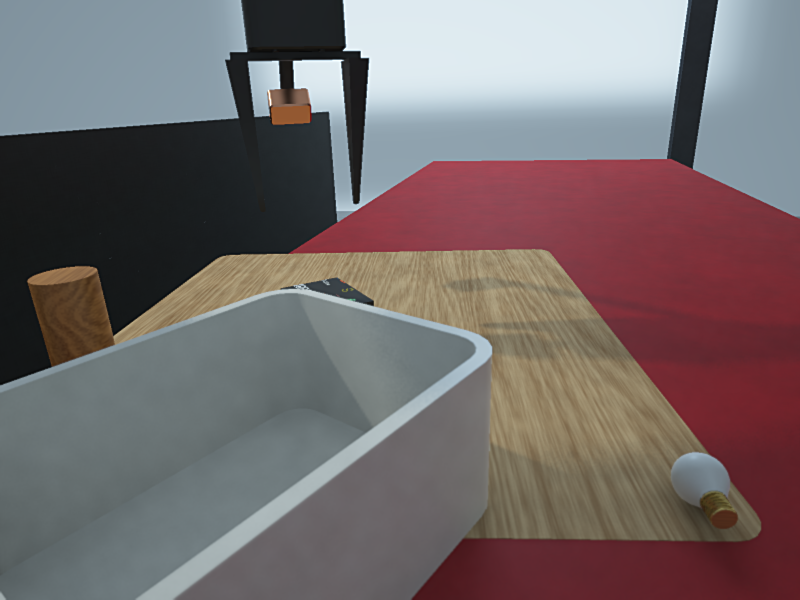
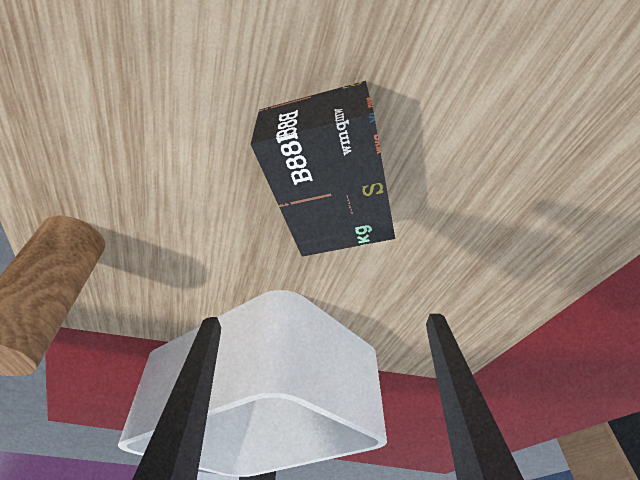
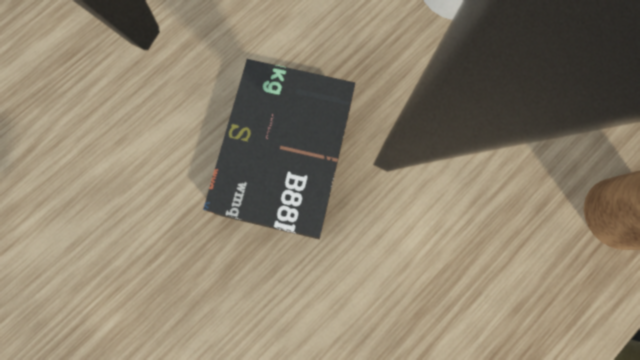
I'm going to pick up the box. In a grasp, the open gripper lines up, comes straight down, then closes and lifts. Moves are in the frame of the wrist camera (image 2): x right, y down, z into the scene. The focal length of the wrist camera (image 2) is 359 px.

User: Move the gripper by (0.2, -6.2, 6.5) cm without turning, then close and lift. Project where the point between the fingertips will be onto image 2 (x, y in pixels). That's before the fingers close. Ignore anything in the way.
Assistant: (326, 177)

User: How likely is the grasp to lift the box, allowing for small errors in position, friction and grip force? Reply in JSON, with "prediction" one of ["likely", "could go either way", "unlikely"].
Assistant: {"prediction": "likely"}

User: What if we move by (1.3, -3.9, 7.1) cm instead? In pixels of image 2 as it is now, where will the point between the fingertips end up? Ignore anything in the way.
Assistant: (345, 220)

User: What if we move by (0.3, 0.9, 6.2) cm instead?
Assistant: (327, 311)

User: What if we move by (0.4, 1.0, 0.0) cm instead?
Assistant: (334, 347)

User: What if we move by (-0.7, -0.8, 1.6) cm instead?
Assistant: (305, 292)
